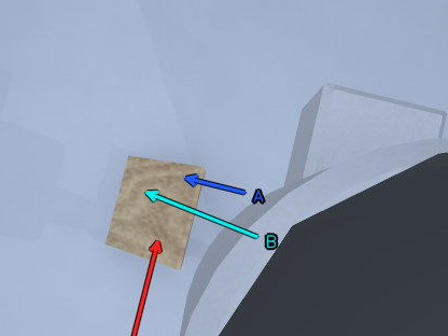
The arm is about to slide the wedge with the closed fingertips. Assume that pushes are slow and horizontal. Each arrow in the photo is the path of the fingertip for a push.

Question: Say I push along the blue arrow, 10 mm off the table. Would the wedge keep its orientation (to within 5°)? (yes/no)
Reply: no
